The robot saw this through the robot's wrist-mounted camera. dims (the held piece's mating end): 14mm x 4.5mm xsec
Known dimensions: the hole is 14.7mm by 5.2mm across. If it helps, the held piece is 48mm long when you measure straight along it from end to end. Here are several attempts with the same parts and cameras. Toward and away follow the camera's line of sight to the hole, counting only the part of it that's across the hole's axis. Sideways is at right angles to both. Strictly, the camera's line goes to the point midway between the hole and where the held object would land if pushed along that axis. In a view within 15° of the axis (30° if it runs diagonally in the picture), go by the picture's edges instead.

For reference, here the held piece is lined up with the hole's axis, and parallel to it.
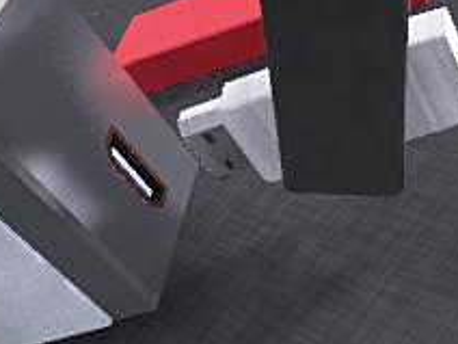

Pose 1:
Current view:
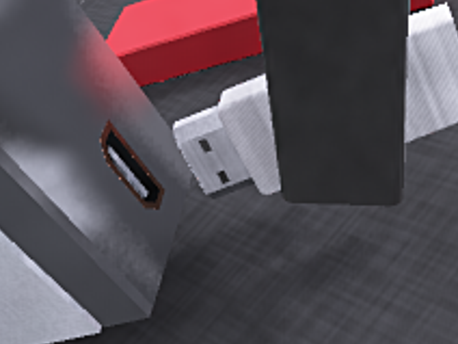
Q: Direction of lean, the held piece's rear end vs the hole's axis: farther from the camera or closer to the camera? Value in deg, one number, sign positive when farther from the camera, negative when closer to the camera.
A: 9
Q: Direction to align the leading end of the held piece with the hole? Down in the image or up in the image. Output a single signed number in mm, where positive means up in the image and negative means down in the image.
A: 1.7
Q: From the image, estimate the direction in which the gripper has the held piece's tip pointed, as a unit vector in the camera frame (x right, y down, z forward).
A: [-0.93, 0.33, 0.17]

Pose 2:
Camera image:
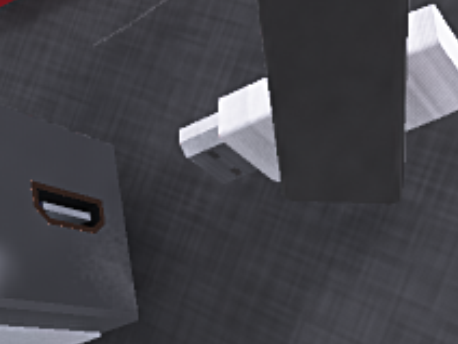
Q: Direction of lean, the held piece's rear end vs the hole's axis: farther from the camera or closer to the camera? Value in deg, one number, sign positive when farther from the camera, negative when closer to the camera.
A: 0
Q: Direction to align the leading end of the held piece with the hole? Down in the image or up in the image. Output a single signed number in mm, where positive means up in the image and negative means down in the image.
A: 1.3
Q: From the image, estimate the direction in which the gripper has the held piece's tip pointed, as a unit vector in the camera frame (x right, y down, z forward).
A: [-0.88, 0.30, 0.37]

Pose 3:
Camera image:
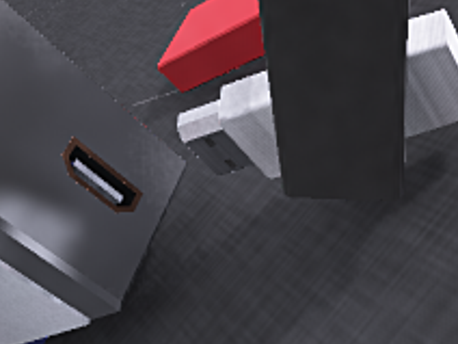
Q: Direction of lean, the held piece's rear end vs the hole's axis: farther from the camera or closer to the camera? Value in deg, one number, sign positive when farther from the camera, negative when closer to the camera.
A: 15
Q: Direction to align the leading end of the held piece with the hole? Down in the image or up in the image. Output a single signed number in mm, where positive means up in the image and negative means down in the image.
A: 2.4
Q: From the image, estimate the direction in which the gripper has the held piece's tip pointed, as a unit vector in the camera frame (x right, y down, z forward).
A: [-0.92, 0.23, 0.33]

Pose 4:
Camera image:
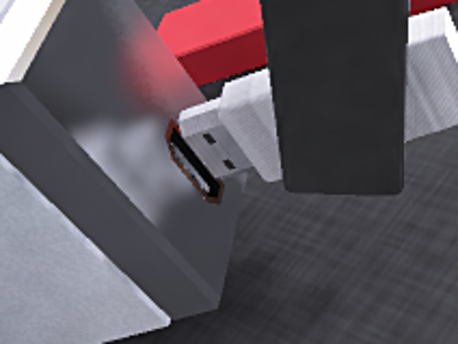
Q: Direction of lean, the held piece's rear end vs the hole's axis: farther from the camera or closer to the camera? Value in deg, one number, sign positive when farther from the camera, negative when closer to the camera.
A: -1
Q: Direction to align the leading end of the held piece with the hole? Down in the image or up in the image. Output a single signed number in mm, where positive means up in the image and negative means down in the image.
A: -2.4
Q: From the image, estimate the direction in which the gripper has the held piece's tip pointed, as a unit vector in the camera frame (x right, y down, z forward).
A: [-0.92, 0.23, 0.33]

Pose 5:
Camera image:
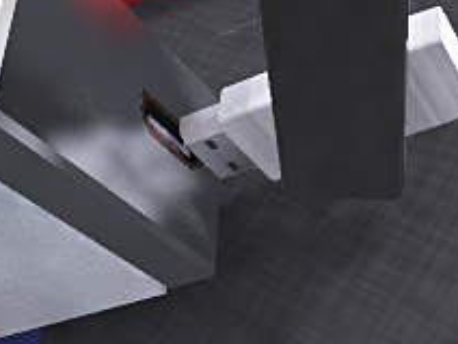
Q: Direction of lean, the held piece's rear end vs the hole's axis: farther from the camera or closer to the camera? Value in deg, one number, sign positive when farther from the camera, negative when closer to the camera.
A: -2
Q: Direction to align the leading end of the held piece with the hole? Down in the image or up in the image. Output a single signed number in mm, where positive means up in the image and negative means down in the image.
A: 4.4
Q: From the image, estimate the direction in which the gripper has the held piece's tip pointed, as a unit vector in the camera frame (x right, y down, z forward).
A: [-0.90, 0.25, 0.36]

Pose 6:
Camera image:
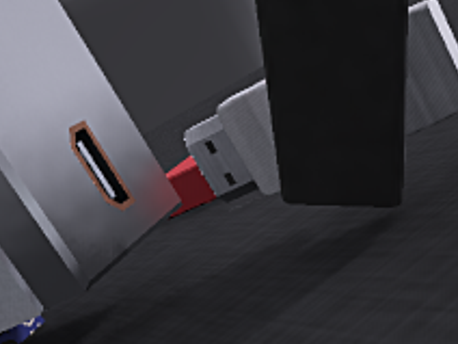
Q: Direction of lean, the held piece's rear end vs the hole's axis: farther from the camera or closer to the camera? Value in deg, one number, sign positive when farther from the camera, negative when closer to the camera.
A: 0
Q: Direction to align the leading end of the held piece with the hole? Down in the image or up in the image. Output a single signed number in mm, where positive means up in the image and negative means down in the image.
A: 7.9
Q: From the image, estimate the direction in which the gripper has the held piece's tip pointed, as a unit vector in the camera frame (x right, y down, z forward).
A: [-0.87, 0.33, 0.37]
